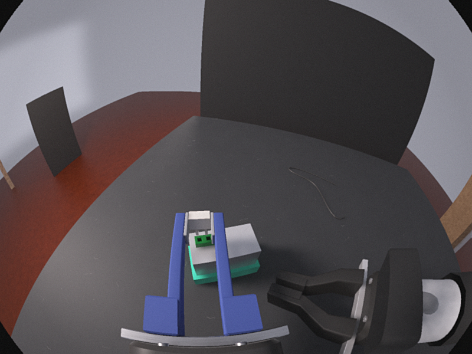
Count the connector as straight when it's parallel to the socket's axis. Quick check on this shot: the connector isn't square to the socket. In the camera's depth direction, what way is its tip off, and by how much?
Toward the camera, 10°
